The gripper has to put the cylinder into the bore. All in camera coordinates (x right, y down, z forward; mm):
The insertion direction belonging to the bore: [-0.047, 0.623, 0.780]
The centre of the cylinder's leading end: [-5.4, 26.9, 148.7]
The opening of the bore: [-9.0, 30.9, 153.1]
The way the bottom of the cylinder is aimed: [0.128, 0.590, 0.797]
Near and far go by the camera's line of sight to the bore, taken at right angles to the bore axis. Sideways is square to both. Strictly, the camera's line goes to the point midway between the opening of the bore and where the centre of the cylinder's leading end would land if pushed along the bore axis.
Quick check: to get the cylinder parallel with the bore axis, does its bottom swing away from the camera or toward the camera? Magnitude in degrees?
toward, 2.0°
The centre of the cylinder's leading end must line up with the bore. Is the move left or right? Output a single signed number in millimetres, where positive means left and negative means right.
3.3
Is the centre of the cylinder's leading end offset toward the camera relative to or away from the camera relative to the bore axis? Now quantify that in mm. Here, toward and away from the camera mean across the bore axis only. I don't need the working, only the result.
away, 0.3 mm
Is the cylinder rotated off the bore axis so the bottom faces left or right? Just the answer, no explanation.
right
